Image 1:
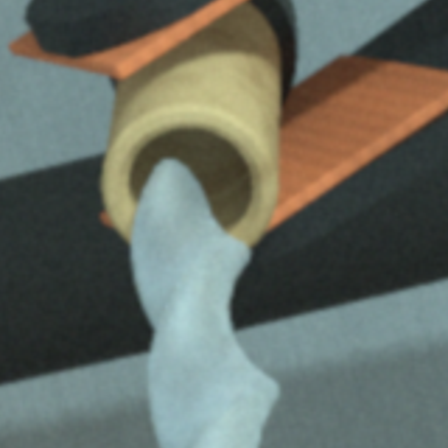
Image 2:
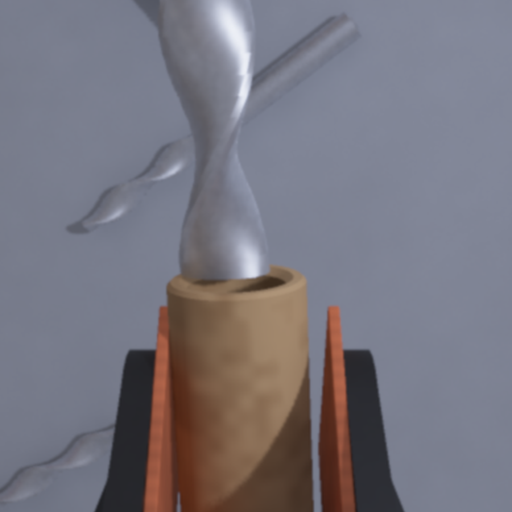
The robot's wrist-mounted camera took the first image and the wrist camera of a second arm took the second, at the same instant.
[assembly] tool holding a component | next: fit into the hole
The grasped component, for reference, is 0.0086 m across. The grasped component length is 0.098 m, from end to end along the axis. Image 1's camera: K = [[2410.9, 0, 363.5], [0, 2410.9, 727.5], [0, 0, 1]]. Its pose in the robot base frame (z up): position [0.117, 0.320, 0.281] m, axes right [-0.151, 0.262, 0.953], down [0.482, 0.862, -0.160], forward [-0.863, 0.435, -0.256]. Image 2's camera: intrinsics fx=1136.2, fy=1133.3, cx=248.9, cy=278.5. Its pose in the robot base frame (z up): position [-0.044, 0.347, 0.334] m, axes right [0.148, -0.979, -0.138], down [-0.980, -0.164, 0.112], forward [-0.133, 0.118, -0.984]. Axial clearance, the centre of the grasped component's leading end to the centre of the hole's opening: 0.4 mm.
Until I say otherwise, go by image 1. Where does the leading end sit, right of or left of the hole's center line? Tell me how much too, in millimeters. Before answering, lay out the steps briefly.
Leading end at [183, 209], hole at [190, 190]
Gap along the axis ≈ 0.4 mm
Pushed straight in, it lands at [183, 207]
Its miss has a component of 5.3 px left
Scale that way ≈ 13.24 px/mm
Offset = 5.3 / 13.24 = 0.4 mm
=> left, 0.4 mm

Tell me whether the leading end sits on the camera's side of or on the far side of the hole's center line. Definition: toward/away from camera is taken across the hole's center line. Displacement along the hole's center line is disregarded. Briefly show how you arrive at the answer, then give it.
Image 1: leading end at [183, 209], hole at [190, 190]
Image 2: leading end at [225, 272], hole at [236, 278]
Let g be the gap along the axis, d the offset away from image 1's camera, and s the offset to the right in image 1
s ≈ -0.4 mm
In image 1 it looks 1.5 mm out along the axis: 0.41 g + 0.91 d = 1.5
In image 2 it looks 0.6 mm out along the axis: 0.97 g + 0.13 d - 0.2 s = 0.6
Solving: g = 0.3 mm, d = 1.5 mm
=> far side

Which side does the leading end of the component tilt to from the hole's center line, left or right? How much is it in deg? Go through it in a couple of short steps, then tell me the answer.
Leading end at [183, 209]
30 mm back along its center line: [213, 392]
If it were straight, that would be at [166, 403]
The difference has a component of 46.3 px right
At about 15.23 px/mm, that's 46.3 / 15.23 = 3.0 mm
Its tail end leans asin(3.0 / 30) = 6° that way, so its leading end points left
=> left, 6°

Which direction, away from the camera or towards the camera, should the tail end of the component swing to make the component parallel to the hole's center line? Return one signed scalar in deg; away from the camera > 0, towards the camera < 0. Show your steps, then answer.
Leading end at [183, 209]
30 mm back along its center line: [213, 392]
If it were straight, that would be at [166, 403]
The difference has a component of 15.1 px towards the camera
At about 13.38 px/mm, that's 15.1 / 13.38 = 1.1 mm
Its tail end leans asin(1.1 / 30) = 2° that way, so its leading end points away from the camera
=> 2
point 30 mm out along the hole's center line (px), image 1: [174, 381]
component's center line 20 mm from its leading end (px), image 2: [209, 63]
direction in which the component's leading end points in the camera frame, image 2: [0.06, 0.94, 0.34]
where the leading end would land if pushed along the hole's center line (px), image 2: [225, 276]

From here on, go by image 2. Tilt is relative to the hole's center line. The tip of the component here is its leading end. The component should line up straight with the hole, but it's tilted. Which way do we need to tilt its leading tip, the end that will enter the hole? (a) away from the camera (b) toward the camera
b

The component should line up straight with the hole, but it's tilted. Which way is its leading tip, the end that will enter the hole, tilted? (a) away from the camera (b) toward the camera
a
